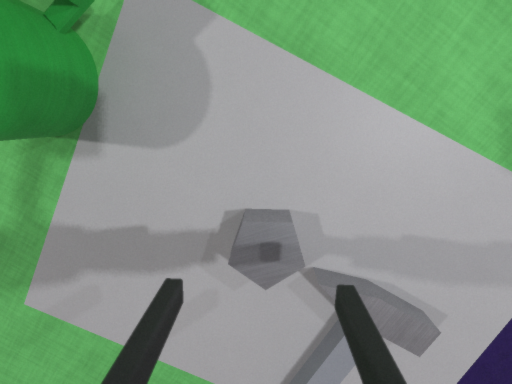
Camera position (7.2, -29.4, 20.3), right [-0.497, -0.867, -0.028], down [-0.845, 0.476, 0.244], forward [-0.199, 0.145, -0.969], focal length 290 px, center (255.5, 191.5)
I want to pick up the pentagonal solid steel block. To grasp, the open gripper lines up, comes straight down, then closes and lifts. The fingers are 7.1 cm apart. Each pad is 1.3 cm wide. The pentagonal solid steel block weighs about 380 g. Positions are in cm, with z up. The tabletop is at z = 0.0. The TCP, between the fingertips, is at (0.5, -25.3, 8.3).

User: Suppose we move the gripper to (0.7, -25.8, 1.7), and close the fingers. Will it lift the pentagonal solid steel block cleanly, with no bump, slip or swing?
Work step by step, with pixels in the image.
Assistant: Open fingertips: (214, 229) and (317, 232)
Their height above the table: 1.7 cm
Way in: clear.
The fingers overlap it by 1.1 cm from their tips.
Width at the pads: 4.1 cm
Once gripped, the pads press on it about 20° from head-on.
Weight: about 380 g
Center of mass: (266, 244), 1.1 cm horizontally from the middle of where it's gripped
The pads can hold that.
Answer: Yes

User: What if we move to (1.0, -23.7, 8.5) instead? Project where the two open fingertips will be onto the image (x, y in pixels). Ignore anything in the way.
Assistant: (149, 298) and (300, 304)

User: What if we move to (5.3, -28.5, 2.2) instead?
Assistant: (210, 152) and (324, 155)
